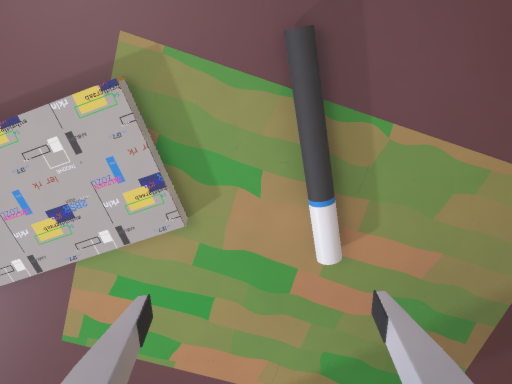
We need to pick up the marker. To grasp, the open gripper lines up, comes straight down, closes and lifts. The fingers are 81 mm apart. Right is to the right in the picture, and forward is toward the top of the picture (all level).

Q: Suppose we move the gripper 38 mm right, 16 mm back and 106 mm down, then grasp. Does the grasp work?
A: Yes.
